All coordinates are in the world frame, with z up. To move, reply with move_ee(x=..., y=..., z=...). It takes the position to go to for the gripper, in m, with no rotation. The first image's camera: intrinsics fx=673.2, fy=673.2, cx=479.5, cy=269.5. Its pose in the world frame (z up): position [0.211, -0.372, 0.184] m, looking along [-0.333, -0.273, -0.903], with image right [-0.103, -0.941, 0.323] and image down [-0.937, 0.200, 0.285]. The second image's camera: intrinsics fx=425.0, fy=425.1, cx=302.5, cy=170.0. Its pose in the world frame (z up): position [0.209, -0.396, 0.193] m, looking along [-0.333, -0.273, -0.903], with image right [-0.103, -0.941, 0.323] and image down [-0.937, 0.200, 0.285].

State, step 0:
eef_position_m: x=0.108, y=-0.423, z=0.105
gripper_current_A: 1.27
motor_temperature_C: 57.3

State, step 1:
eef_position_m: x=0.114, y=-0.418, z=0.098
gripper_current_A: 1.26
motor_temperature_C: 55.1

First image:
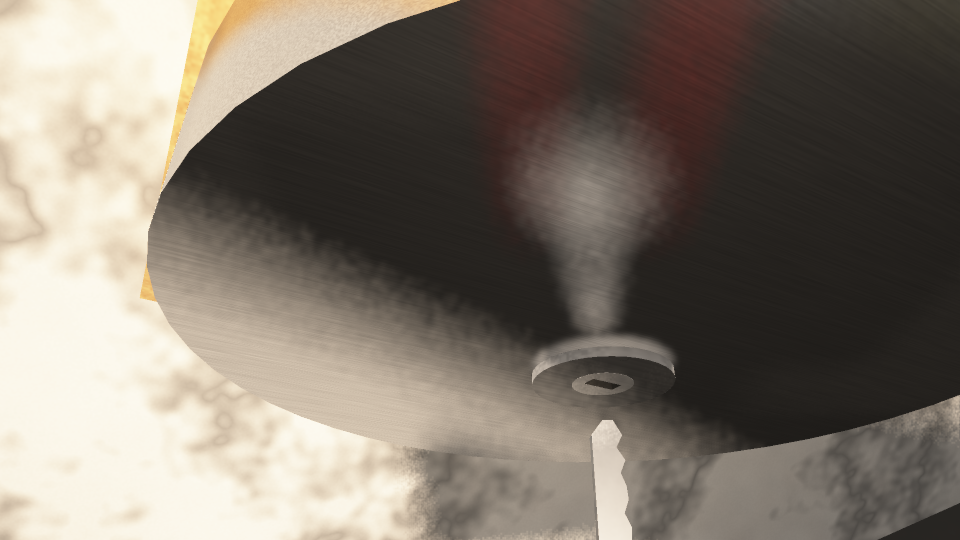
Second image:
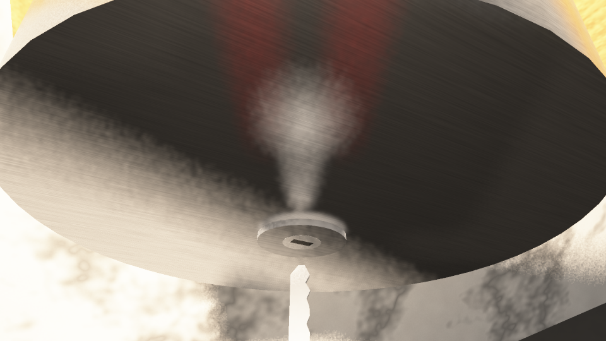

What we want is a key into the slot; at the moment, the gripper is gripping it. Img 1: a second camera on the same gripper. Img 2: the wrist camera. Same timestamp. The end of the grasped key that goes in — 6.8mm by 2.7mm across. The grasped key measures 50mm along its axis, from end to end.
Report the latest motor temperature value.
55.1 C

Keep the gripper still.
move_ee(x=0.114, y=-0.418, z=0.098)
